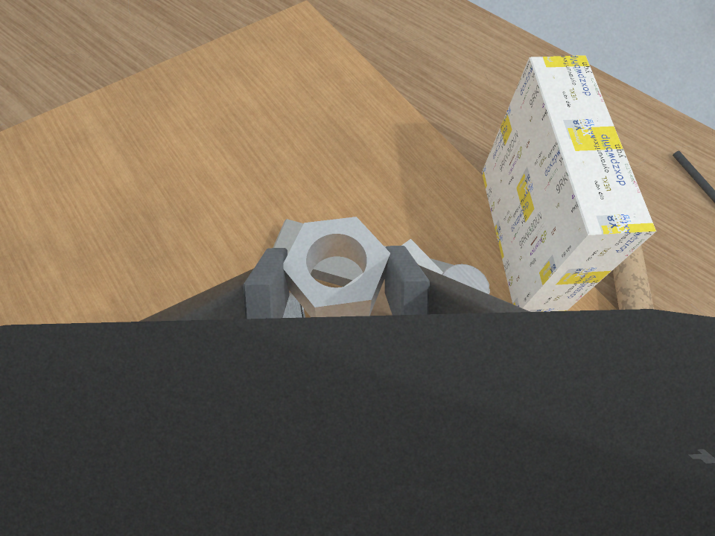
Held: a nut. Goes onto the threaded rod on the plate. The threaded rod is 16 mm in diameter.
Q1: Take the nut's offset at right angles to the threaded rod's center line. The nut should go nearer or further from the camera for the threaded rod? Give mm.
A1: Further, 11.1 mm.

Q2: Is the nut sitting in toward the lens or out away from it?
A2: in

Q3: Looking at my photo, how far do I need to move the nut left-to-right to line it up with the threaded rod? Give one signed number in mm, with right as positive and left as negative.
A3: +37.1 mm

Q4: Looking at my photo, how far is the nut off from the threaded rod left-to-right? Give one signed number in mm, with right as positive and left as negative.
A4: -37.1 mm

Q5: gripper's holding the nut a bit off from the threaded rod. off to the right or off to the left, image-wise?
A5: to the left
